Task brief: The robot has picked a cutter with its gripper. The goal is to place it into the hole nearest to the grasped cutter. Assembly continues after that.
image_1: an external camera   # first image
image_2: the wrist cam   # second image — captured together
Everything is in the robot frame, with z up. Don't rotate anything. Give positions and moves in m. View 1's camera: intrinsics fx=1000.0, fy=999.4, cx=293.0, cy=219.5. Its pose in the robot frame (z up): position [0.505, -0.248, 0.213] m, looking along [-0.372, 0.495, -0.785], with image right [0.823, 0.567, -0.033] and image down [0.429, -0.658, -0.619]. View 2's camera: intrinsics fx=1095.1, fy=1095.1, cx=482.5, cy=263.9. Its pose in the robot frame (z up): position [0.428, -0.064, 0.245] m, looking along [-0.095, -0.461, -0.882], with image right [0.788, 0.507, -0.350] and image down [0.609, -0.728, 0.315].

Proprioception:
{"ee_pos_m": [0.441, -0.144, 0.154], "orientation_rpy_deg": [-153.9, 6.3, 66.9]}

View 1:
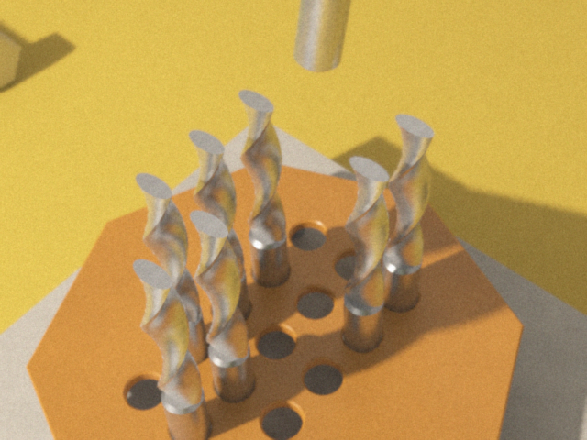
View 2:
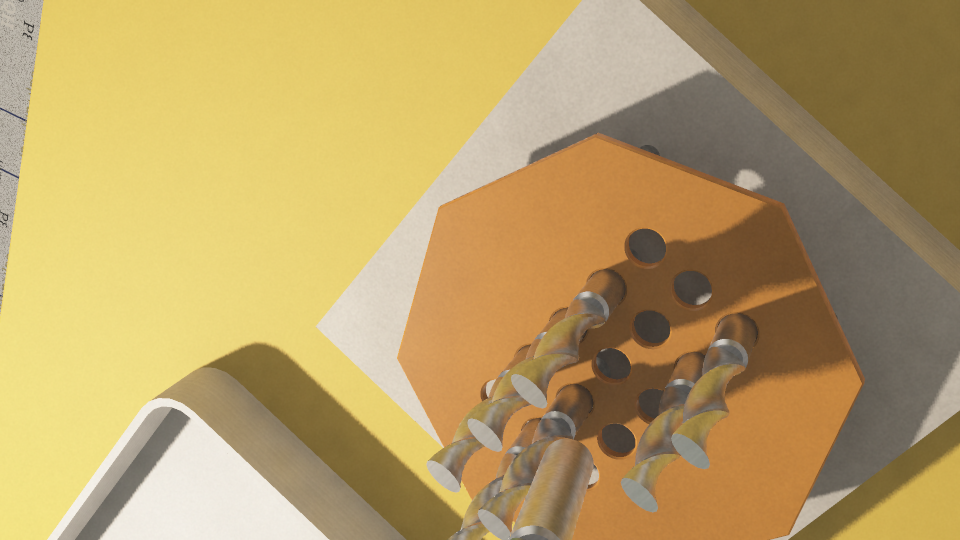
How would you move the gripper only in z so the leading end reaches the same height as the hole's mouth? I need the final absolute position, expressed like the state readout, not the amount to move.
[0.441, -0.144, 0.092]

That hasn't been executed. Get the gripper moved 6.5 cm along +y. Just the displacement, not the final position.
[0.000, 0.065, 0.000]
